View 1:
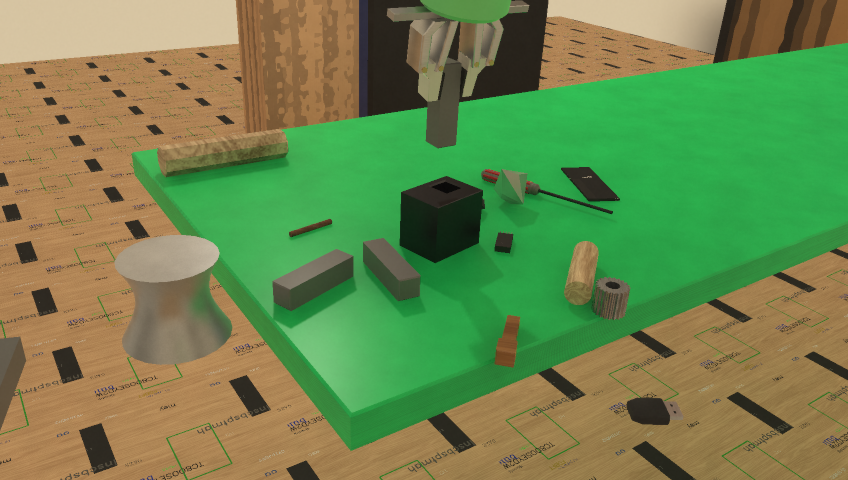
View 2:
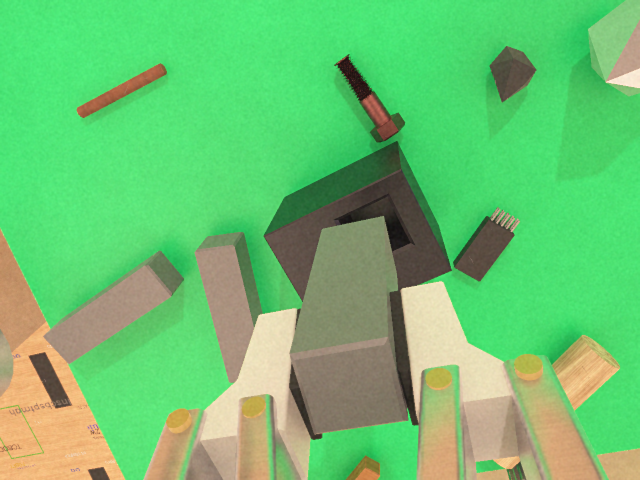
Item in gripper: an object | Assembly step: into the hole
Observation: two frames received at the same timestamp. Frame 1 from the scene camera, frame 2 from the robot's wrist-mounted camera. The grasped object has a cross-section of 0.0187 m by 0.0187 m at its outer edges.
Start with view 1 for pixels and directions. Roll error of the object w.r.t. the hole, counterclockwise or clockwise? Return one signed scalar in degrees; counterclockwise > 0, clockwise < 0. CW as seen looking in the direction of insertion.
-14

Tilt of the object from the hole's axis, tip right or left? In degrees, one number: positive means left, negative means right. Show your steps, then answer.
Tip at x=440, y=143
50 mm back along its center line: x=444, y=86
If it were straight, that would be at x=443, y=85
The difference has a component of 0.3 px right
At about 1.22 px/mm, that's 0.3 / 1.22 = 0.2 mm
Its back end leans asin(0.2 / 50) = 0° that way
Answer: 0

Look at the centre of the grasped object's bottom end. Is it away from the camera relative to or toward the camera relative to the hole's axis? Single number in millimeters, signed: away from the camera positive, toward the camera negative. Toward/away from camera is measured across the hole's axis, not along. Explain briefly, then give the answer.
View 1: tip at x=440, y=143, hole at x=446, y=186
View 2: tip at x=359, y=250, hole at x=374, y=232
Let g be the gap along the axis, d the offset away from view 1's camera, and s the offset to the right in view 1
s ≈ -6.7 mm
In view 1 it looks 35.8 mm out along the axis: 0.92 g + 0.38 d = 35.8
In view 2 it looks 5.3 mm out along the axis: 0.34 g - 0.88 d + 0.33 s = 5.3
Solving: g = 36.6 mm, d = 5.6 mm
Answer: +5.6

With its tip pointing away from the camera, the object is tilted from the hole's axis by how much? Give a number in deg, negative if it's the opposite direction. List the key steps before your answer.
If it were straight, the object would be seen about 71° from end-on
It's seen about 71° from end-on
Its back end leans 71 - 71 = 0°
Answer: 0
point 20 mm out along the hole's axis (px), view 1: x=447, y=164
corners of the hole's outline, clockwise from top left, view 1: x=430, y=185, x=445, y=180, x=462, y=186, x=446, y=192
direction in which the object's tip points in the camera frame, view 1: [-0.05, 0.89, 0.45]
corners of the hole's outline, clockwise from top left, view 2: x=338, y=221, x=387, y=197, x=410, y=244, x=362, y=266
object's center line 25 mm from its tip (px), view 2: x=357, y=285
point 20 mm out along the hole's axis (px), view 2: x=374, y=253
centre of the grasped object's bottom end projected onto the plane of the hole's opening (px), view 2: x=363, y=212
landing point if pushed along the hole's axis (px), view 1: x=438, y=183
